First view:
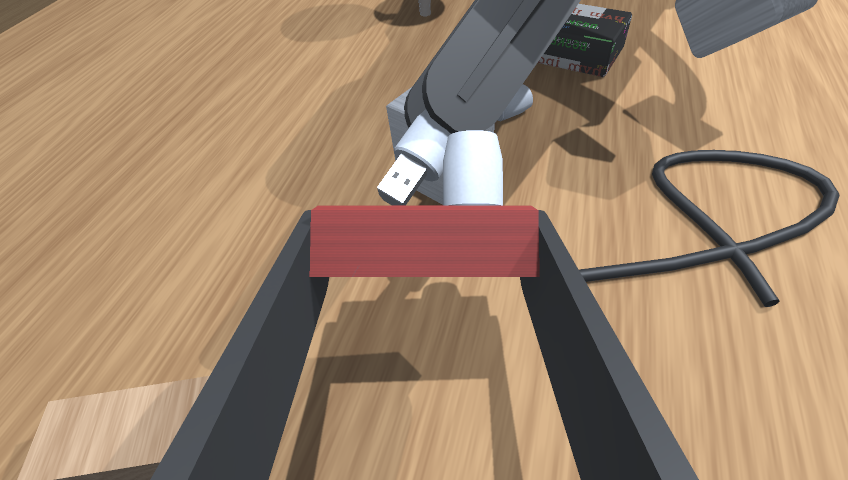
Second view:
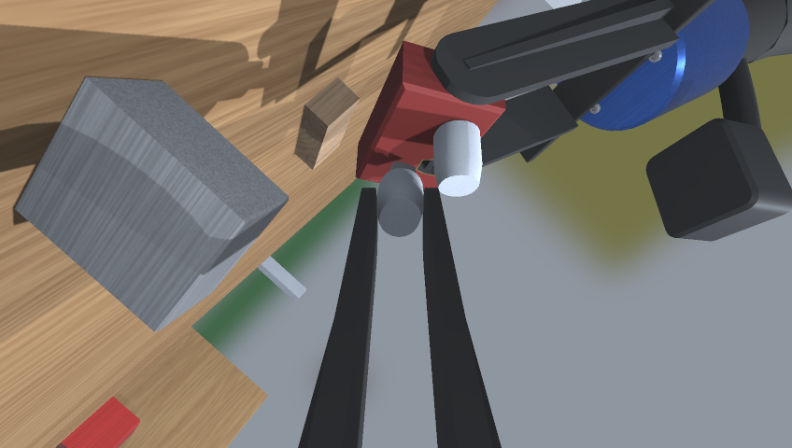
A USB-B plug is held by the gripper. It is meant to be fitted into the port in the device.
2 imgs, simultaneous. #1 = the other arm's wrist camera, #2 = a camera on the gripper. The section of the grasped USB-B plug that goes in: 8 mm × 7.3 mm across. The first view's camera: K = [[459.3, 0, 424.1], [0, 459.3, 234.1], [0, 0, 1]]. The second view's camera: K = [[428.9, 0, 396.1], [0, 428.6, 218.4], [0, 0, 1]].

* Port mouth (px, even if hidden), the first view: (392, 210)
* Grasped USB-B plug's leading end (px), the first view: (390, 200)
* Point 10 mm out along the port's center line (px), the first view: (393, 169)
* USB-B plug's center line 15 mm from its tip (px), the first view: (420, 157)
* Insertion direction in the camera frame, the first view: [0.00, 1.00, -0.08]
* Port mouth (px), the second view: (430, 167)
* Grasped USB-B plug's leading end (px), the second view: (400, 173)
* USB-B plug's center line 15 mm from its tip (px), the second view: (400, 193)
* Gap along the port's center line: 3.9 mm
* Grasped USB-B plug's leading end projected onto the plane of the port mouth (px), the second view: (400, 163)
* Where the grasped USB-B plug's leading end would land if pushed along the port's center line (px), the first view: (390, 215)
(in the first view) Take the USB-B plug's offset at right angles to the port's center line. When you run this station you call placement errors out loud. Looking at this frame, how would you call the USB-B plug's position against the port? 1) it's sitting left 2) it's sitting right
1
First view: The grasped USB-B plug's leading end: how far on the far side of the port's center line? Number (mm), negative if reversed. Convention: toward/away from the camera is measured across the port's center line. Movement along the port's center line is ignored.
10.5
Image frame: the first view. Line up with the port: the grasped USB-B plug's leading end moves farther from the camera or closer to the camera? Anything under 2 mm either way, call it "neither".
Closer
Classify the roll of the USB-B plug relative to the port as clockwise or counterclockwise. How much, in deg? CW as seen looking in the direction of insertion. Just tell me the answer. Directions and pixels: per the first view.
4° clockwise
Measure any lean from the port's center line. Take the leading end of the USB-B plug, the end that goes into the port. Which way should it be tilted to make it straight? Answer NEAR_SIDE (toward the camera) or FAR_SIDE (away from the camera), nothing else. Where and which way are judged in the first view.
FAR_SIDE
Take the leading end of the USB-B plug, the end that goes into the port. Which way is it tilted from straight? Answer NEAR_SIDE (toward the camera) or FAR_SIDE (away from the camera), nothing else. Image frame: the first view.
NEAR_SIDE
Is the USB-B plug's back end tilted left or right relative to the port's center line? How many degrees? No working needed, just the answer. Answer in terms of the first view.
33° right
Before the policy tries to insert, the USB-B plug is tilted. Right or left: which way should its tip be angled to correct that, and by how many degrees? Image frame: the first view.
Right, 33 degrees
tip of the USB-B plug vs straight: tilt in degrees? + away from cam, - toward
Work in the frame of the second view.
+34°
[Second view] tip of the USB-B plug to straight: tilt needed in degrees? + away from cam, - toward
-34°
